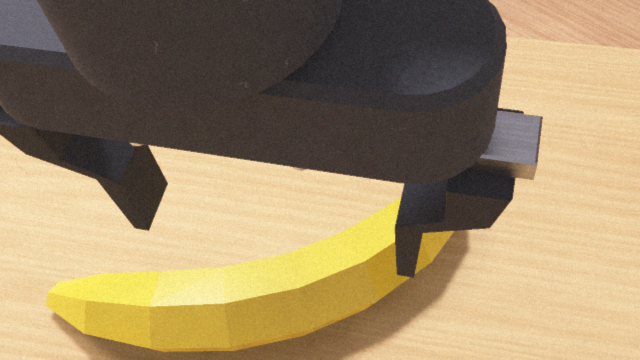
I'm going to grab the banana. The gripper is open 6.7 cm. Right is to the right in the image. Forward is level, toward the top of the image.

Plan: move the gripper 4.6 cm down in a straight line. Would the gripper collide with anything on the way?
Yes
